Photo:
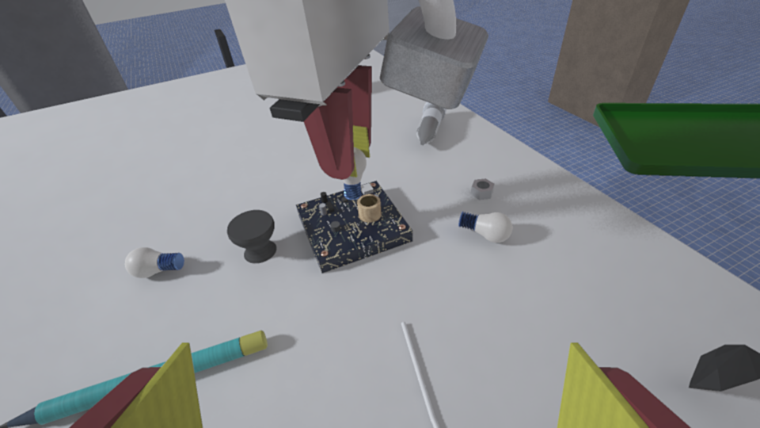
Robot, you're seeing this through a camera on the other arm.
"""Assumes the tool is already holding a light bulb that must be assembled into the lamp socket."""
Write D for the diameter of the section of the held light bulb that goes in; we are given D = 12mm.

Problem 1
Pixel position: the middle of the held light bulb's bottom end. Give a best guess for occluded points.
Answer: (353,195)

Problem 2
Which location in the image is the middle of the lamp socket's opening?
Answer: (368,201)

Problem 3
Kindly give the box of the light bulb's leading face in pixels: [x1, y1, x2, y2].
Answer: [344, 191, 361, 200]

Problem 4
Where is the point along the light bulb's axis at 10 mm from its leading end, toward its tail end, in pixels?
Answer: (352,183)

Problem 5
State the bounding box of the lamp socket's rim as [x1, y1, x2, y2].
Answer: [359, 195, 377, 206]

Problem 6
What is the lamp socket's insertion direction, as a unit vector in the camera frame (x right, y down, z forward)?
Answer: [0.06, 0.75, 0.66]

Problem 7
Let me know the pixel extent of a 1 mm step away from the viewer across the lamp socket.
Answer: 0.9

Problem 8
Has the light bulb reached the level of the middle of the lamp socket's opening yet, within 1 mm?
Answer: No

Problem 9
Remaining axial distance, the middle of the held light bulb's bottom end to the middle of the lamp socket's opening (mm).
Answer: 7 mm

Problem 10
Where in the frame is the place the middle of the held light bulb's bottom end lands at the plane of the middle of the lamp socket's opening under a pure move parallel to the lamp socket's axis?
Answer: (353,203)

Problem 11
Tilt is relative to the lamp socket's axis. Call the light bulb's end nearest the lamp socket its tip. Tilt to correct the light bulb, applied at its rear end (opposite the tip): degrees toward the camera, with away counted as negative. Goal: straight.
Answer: 8.3°

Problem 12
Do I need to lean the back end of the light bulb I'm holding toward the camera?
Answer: Yes.
